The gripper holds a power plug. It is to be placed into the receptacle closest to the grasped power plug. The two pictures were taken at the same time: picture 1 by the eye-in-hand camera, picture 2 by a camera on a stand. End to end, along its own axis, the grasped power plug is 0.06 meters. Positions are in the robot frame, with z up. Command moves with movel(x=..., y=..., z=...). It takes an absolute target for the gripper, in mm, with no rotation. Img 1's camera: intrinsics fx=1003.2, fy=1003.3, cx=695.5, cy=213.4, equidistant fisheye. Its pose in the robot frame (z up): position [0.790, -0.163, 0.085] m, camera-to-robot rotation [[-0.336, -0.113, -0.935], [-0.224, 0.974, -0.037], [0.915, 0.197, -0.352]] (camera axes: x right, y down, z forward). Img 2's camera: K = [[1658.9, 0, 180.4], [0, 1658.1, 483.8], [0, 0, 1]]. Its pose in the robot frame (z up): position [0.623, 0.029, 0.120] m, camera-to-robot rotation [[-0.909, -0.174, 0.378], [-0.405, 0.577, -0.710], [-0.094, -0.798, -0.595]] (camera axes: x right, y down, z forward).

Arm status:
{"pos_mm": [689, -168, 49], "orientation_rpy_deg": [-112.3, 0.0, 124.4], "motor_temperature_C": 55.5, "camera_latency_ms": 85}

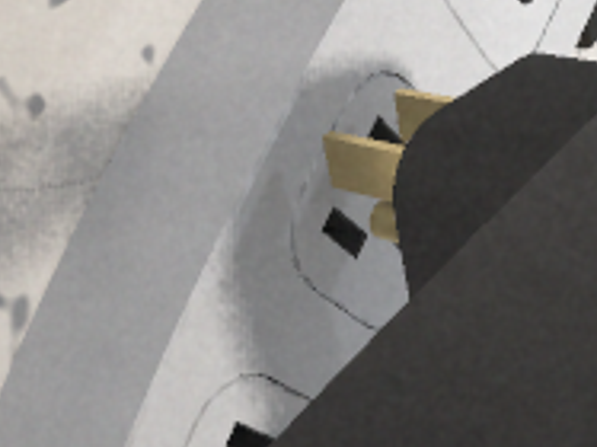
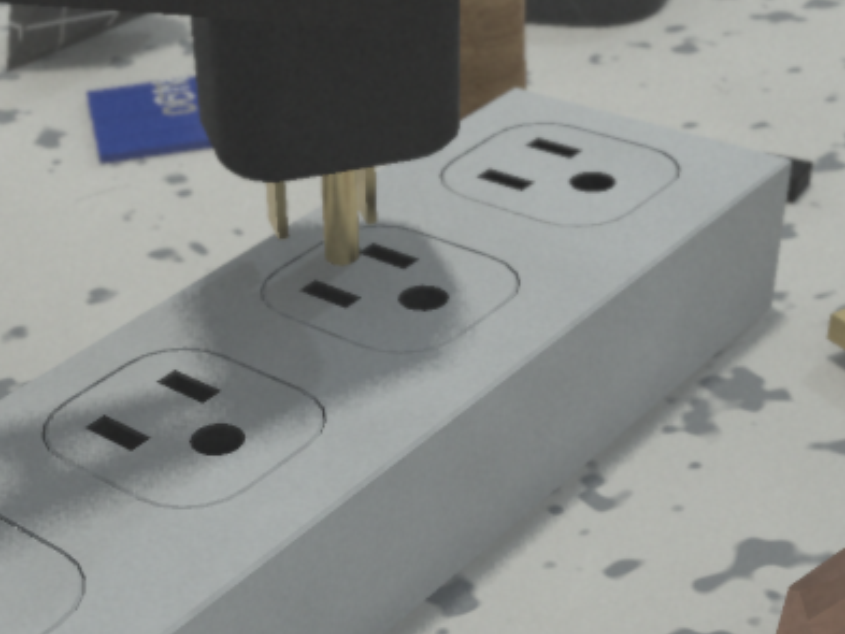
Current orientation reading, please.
[-112.3, 0.0, 124.4]
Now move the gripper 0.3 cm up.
movel(x=689, y=-168, z=52)
